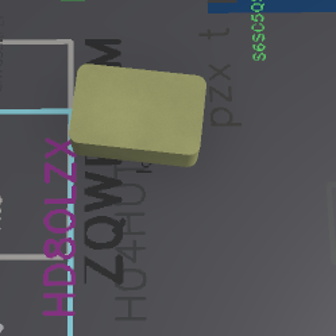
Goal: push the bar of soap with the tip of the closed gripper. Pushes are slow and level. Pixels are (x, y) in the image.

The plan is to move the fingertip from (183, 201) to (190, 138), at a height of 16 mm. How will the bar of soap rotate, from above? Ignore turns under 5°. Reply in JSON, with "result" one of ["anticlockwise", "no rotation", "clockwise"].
{"result": "anticlockwise"}
